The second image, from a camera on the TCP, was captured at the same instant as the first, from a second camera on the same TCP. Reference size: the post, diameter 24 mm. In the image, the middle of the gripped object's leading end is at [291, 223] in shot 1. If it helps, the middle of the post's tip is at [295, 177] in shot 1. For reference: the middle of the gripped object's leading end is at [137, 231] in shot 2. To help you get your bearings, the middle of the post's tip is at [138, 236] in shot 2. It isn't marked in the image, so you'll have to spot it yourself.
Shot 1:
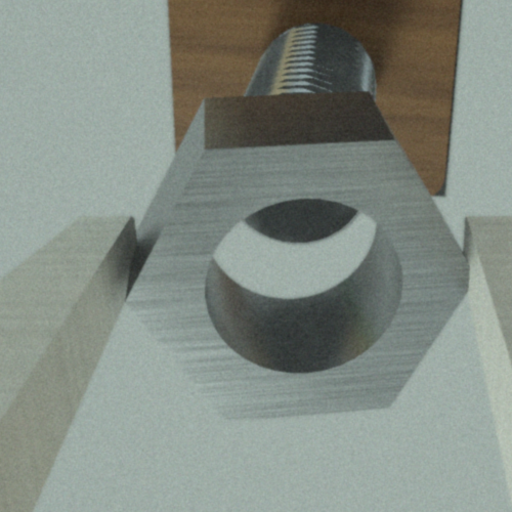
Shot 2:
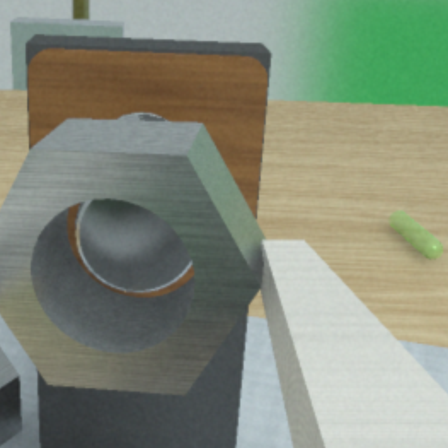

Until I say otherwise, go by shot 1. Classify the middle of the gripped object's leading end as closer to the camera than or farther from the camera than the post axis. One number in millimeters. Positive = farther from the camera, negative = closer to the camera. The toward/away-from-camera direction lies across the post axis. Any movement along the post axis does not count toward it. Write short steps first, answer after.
Shot 1: leading end at [291, 223], post at [295, 177]
Shot 2: leading end at [137, 231], post at [138, 236]
Let g be the gap along the axis, d the offset away from shot 1's camera, and s the offset to the right in shot 1
s ≈ 0.9 mm
In shot 1 it looks 6.5 mm out along the axis: 0.38 g + 0.93 d - 0.01 s = 6.5
In shot 2 it looks -0.9 mm out along the axis: 0.36 g - 0.92 d - 0.16 s = -0.9
Solving: g = 7.7 mm, d = 3.8 mm
Answer: 3.8
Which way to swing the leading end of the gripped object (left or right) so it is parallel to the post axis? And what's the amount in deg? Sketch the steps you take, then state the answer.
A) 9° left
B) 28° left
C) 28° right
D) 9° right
Leading end at [291, 223]
20 mm back along its center line: [304, 288]
If it were straight, that would be at [278, 288]
The difference has a component of 26.3 px right
At about 7.96 px/mm, that's 26.3 / 7.96 = 3.3 mm
Its back end leans asin(3.3 / 20) = 9° that way, so its leading end points left
Answer: D
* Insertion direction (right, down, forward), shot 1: [0.02, -0.45, 0.89]
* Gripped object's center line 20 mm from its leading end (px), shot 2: [112, 278]
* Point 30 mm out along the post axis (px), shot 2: [135, 309]
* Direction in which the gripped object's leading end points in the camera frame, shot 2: [0.14, -0.40, 0.90]
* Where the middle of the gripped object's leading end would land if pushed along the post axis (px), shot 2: [137, 216]
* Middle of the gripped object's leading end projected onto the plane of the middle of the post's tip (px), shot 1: [296, 201]
